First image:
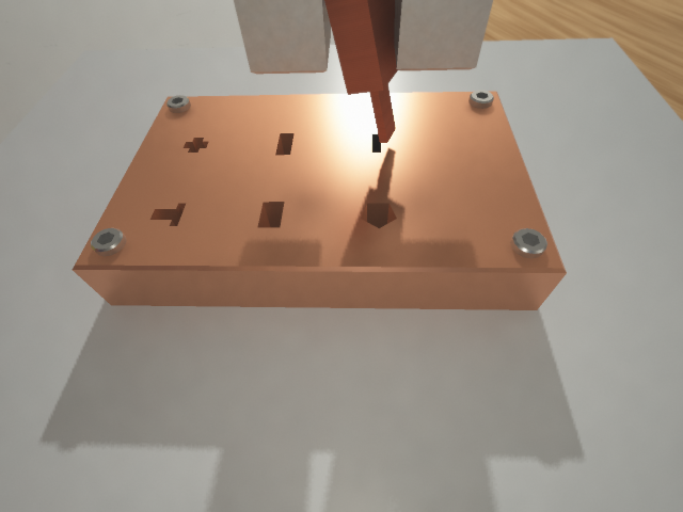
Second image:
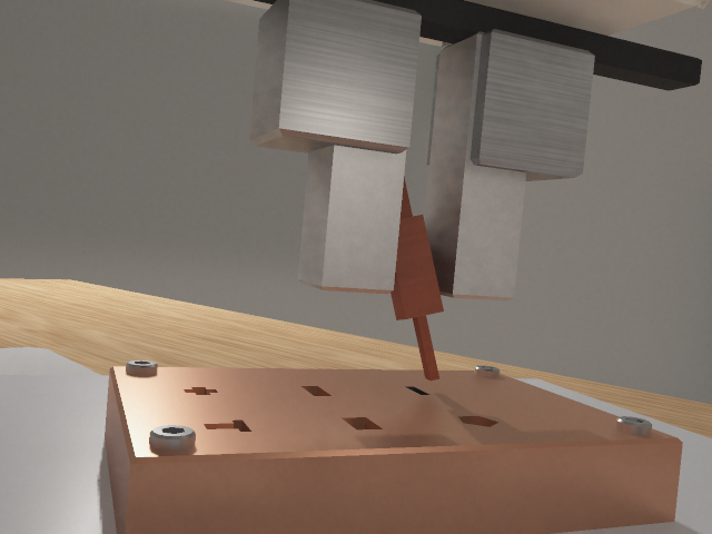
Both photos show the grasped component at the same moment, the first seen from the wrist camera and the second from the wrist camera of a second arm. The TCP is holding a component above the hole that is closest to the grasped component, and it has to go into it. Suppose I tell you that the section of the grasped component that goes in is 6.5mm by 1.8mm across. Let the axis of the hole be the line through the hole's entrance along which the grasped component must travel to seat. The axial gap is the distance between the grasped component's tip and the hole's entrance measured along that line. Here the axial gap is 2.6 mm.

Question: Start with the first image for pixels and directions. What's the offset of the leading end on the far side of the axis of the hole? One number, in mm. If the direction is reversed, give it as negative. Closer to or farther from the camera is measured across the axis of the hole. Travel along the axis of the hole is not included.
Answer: -0.9
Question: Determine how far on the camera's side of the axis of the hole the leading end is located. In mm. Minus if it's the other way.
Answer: 0.9
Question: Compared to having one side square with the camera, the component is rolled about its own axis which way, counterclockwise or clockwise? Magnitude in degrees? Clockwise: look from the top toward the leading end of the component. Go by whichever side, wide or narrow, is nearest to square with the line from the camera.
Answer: Clockwise, 21.1°
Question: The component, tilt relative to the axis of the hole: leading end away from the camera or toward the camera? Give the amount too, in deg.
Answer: Toward, 11.4°
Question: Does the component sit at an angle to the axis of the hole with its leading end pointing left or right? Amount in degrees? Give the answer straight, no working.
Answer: Right, 13.7°
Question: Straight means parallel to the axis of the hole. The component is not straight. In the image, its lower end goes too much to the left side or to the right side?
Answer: right
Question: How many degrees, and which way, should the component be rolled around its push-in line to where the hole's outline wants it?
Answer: 18.1° counterclockwise.
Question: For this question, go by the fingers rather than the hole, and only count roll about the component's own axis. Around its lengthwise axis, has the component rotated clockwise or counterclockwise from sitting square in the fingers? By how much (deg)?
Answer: Clockwise, 19.5°
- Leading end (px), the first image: (388, 136)
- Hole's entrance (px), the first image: (376, 142)
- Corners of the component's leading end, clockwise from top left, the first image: (388, 129), (395, 129), (387, 142), (380, 143)
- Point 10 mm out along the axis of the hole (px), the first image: (378, 102)
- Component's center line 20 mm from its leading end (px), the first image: (369, 37)
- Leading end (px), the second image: (432, 378)
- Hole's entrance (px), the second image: (417, 390)
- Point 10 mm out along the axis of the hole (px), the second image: (421, 340)
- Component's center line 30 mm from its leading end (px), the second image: (400, 230)
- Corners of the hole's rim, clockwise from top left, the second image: (405, 386), (414, 386), (430, 394), (420, 394)
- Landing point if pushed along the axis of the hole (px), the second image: (431, 391)
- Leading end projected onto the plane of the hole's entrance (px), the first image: (387, 145)
